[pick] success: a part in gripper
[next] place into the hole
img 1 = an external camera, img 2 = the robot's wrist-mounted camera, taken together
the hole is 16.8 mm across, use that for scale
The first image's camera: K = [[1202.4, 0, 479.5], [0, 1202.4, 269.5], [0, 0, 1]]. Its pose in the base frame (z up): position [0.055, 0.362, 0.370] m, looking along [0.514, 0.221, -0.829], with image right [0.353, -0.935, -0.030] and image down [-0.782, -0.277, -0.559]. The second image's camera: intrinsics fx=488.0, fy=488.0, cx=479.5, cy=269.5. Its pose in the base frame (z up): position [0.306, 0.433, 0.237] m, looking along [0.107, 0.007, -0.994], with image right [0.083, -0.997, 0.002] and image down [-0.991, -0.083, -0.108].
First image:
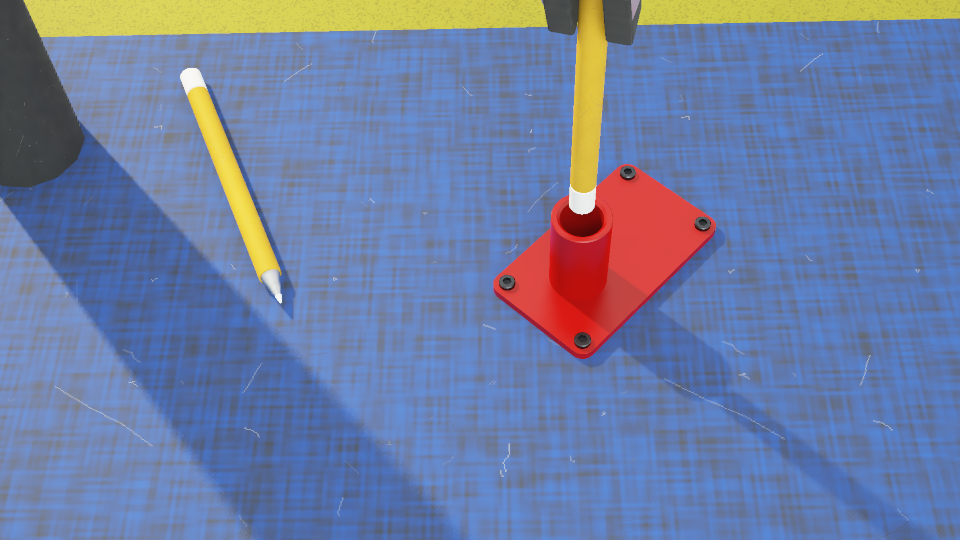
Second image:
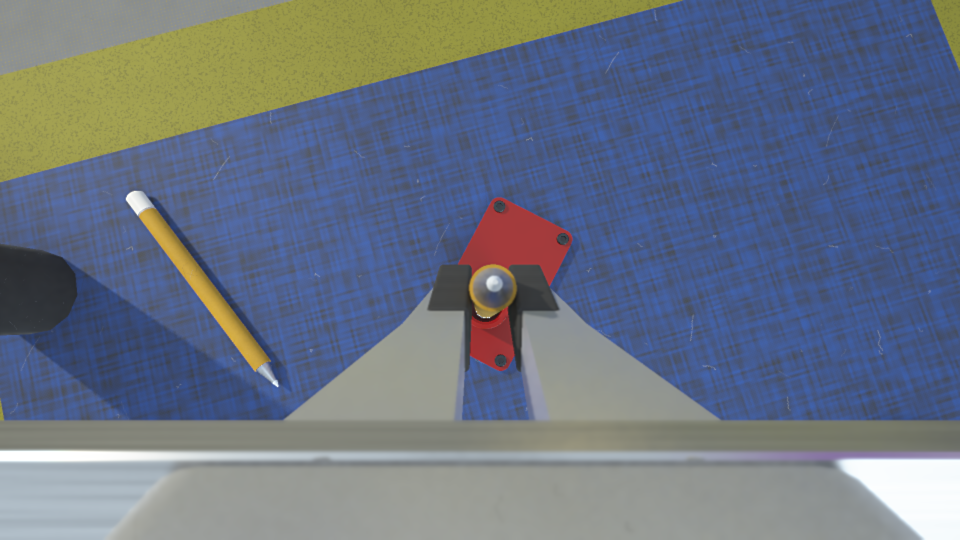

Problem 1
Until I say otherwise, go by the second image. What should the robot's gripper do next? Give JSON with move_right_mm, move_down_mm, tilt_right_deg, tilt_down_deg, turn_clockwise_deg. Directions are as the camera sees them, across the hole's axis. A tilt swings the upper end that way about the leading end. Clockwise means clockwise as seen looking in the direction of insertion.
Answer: {"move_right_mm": 0.1, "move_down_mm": -1.9, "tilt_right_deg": 0, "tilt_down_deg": 0, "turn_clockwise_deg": 0}
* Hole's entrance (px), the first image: (582, 216)
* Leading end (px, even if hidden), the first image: (581, 205)
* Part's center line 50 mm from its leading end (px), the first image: (587, 114)
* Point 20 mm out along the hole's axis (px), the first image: (584, 183)
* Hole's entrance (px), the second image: (485, 304)
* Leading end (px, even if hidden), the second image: (485, 307)
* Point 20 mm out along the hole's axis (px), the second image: (486, 302)
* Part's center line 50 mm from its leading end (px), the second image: (487, 302)
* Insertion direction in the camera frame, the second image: [0.00, 0.11, 0.99]
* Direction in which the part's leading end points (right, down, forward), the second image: [0.00, 0.11, 0.99]
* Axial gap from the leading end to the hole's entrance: 9.4 mm
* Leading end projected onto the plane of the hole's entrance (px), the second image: (485, 308)
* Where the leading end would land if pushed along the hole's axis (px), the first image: (580, 220)

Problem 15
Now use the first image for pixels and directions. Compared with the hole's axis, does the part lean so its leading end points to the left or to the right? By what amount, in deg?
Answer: Right, 0.1 degrees
